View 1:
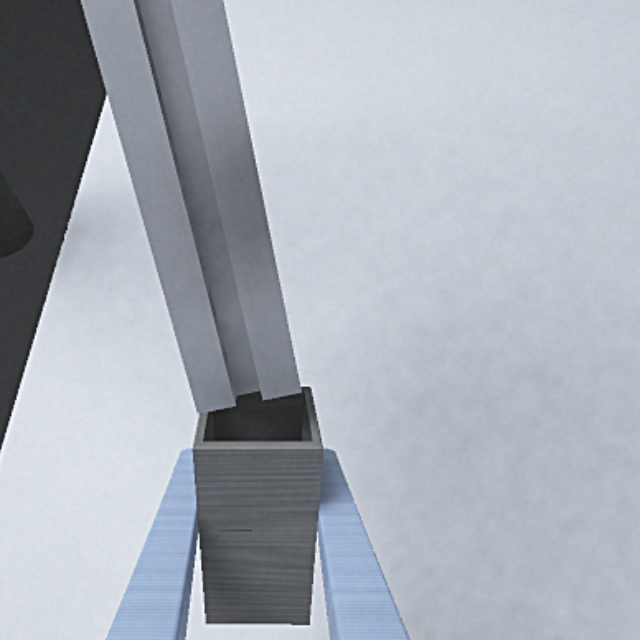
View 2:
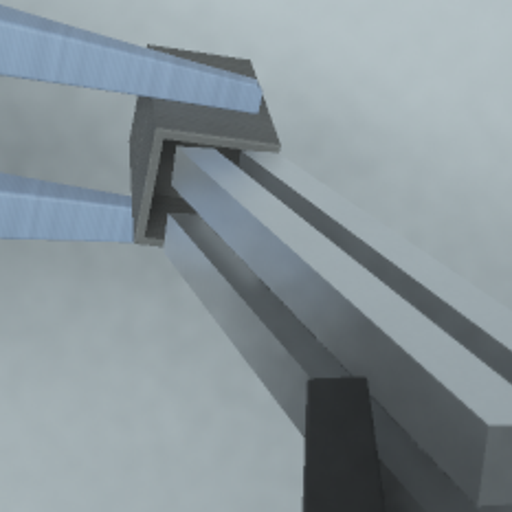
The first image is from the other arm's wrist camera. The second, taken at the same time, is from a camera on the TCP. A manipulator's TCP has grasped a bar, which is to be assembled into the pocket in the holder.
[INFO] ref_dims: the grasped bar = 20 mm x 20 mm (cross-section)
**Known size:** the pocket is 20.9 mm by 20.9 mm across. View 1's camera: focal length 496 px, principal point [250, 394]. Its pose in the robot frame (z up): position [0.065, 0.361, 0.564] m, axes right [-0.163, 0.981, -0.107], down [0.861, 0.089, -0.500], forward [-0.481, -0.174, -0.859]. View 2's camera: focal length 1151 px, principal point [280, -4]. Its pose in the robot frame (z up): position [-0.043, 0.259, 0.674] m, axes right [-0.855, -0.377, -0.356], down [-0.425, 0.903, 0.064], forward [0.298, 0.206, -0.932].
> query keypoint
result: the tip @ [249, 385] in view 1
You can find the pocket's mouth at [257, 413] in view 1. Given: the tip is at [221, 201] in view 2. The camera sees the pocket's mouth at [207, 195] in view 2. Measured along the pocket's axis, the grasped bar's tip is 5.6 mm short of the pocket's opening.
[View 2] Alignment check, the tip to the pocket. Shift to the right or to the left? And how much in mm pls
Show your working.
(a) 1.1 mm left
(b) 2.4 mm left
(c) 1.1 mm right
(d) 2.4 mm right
Tip at [221, 201], pocket at [207, 195]
Gap along the axis ≈ 5.6 mm
Pushed straight in, it lands at [218, 188]
Its miss has a component of 12.2 px to the right
Scale that way ≈ 5.19 px/mm
Offset = 12.2 / 5.19 = 2.4 mm
Answer: b
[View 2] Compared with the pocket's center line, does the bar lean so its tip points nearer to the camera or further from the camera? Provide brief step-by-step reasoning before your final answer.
Tip at [221, 201]
50 mm back along its center line: [312, 287]
If it were straight, that would be at [252, 352]
The difference has a component of 43.6 px nearer to the camera
At about 5.9 px/mm, that's 43.6 / 5.9 = 7.4 mm
Its back end leans asin(7.4 / 50) = 9° that way, so its tip points further from the camera
Answer: Further
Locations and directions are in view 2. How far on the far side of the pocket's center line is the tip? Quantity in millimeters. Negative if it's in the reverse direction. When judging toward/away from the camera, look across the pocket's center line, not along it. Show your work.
View 2: tip at [221, 201], pocket at [207, 195]
View 1: tip at [249, 385], pocket at [257, 413]
Let g be the gap along the axis, d the offset away from view 2's camera, and s the offset to the right in view 2
s ≈ 2.4 mm
In view 2 it looks 1.6 mm out along the axis: 0.44 g + 0.9 d - 0.01 s = 1.6
In view 1 it looks 5.7 mm out along the axis: 0.86 g + 0.19 d + 0.48 s = 5.7
Solving: g = 5.5 mm, d = -0.9 mm
Answer: -0.9
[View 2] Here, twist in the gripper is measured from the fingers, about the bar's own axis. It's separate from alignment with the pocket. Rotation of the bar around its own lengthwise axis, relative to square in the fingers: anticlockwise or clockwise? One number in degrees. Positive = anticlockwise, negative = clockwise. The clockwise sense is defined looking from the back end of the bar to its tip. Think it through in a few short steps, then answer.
Across its tip, its midline runs from [214, 253] to [227, 149]
Square in the fingers, that would run from [223, 252] to [218, 149]
So it's rolled about 10° clockwise
Answer: -10
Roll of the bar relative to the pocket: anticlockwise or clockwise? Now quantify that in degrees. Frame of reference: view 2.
Anticlockwise, 2°
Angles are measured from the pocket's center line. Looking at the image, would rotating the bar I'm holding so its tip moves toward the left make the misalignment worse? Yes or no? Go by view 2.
Yes
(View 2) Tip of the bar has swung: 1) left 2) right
1
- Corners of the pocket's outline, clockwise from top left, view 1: [211, 389], [304, 389], [313, 442], [202, 441]
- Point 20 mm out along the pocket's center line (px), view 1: [257, 322]
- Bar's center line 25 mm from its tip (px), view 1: [220, 263]
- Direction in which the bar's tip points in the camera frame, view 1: [0.22, 0.92, 0.34]
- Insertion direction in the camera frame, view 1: [0.01, 0.88, 0.48]
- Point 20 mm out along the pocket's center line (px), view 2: [216, 245]
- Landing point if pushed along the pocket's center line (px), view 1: [249, 409]
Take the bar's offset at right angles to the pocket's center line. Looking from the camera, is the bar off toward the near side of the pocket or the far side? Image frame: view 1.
Far side
